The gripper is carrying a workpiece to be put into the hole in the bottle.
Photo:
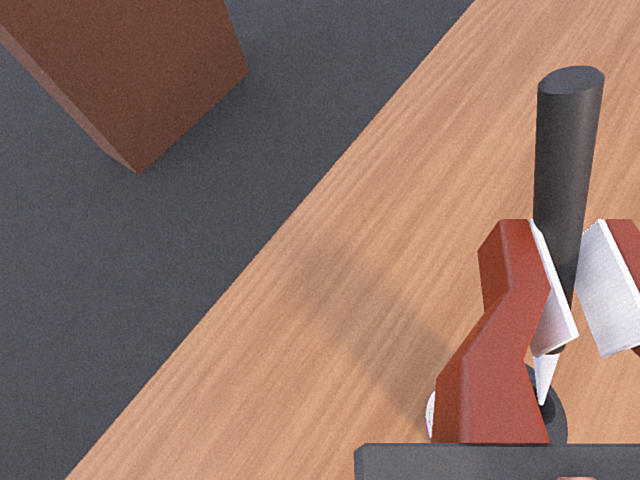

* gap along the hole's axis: 4 mm
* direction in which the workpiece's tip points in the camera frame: [0.31, 0.73, 0.61]
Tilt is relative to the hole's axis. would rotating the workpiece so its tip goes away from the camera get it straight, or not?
no
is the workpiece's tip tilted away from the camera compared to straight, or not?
yes
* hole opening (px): (534, 405)
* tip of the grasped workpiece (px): (540, 402)
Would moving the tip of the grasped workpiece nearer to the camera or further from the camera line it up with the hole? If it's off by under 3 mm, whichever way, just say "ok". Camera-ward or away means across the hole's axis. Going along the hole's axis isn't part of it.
ok
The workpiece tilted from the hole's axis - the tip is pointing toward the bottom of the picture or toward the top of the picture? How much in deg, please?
down, 23°
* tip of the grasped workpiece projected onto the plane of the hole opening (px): (537, 403)
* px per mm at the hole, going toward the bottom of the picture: 3.2
